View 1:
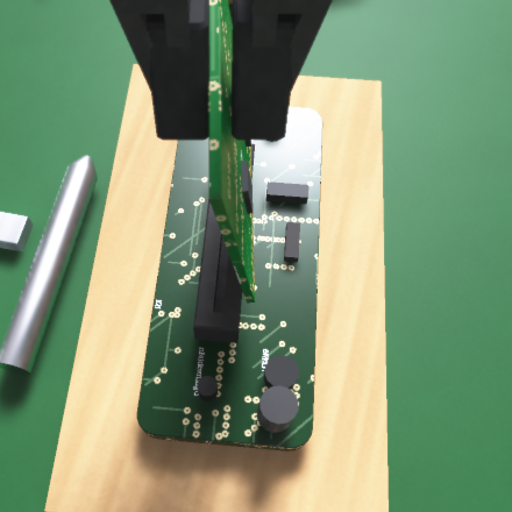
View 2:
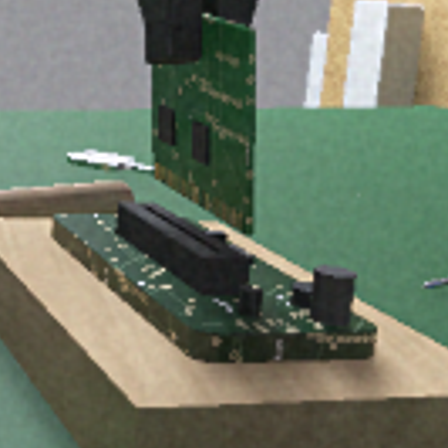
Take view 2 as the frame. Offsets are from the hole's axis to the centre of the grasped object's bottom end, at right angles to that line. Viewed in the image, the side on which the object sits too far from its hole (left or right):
Right
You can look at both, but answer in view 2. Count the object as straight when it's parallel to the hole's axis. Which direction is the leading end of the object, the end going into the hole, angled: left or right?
right
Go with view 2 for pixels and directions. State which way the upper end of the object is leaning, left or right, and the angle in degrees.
Left, 6.0 degrees
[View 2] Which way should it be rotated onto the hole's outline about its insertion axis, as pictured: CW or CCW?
CW
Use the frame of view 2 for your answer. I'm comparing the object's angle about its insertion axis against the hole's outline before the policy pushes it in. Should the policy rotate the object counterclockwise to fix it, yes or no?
No.
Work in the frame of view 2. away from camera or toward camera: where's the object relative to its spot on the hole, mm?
away from camera, 2.8 mm
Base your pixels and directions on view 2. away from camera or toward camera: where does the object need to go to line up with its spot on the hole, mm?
toward camera, 2.8 mm
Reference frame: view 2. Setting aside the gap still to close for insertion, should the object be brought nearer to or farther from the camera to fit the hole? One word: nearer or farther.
nearer
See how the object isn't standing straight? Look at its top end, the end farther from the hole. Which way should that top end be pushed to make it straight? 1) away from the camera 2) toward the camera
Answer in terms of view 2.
1
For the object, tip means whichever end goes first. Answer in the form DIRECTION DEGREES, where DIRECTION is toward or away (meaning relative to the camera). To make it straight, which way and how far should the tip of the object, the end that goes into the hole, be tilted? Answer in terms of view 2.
toward 9.2
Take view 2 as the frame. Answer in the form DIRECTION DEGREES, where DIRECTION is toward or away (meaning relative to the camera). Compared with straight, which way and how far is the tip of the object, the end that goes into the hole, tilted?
away 9.2
